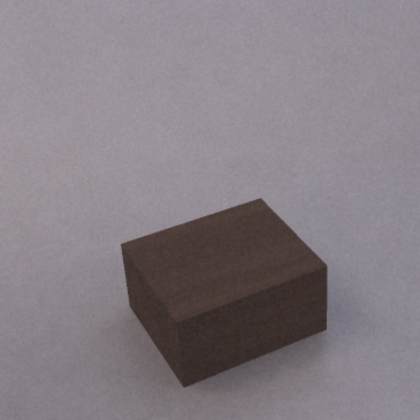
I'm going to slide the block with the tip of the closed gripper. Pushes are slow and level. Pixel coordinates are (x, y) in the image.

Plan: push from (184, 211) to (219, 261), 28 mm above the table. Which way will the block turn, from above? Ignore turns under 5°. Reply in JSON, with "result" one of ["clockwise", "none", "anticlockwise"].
{"result": "none"}
